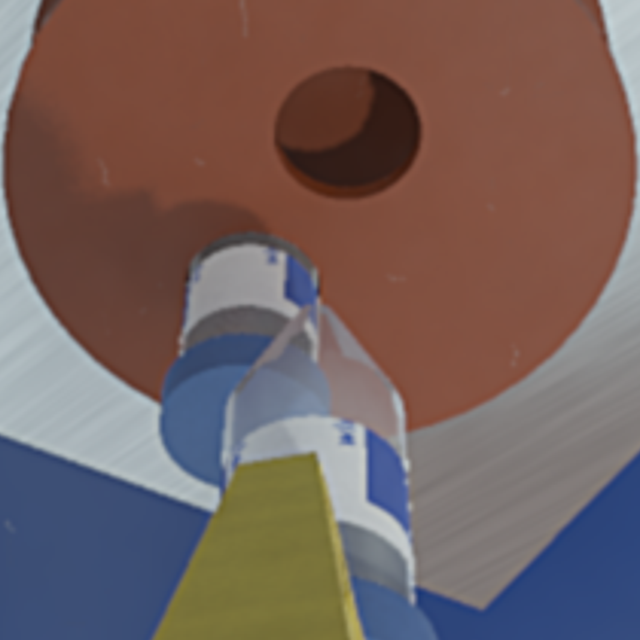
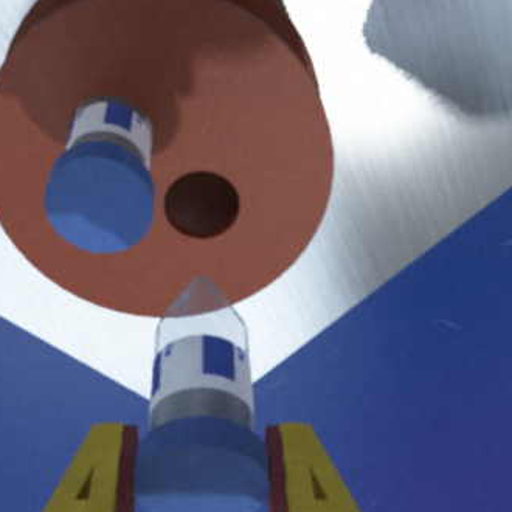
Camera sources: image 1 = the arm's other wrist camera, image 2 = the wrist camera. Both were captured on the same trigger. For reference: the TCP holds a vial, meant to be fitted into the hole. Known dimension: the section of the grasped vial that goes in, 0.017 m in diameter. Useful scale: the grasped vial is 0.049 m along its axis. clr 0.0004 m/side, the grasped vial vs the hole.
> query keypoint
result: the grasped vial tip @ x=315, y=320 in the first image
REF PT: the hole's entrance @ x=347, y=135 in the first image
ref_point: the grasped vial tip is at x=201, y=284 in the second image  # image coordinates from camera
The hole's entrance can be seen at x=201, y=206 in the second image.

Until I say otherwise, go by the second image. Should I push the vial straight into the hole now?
No. Shift the vial 4 mm to the far side. Then slide it straight in.
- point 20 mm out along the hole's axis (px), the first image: x=349, y=234
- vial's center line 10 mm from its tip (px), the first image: x=315, y=384
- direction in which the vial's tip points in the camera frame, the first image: [0.00, -0.75, 0.66]
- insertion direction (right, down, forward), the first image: [0.00, -0.75, 0.66]
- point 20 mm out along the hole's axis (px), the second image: x=201, y=258
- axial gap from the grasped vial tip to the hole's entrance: 34 mm
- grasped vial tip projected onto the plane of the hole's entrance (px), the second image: x=201, y=191
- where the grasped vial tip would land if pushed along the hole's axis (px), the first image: x=316, y=142
